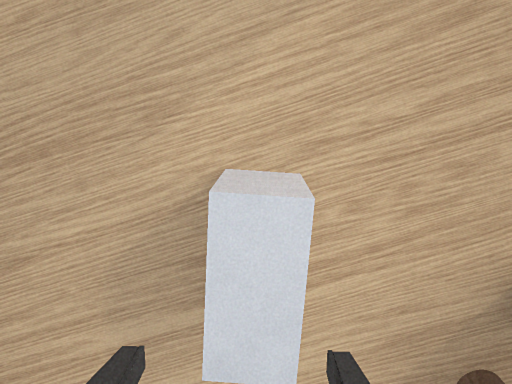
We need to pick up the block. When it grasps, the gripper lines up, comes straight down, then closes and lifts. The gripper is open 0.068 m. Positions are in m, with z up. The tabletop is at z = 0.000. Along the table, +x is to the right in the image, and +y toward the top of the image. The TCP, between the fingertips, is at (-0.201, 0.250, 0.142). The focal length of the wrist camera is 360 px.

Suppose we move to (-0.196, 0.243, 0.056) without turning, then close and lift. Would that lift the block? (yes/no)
yes

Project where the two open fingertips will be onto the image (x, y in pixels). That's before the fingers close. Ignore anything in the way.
(200, 274) and (311, 276)
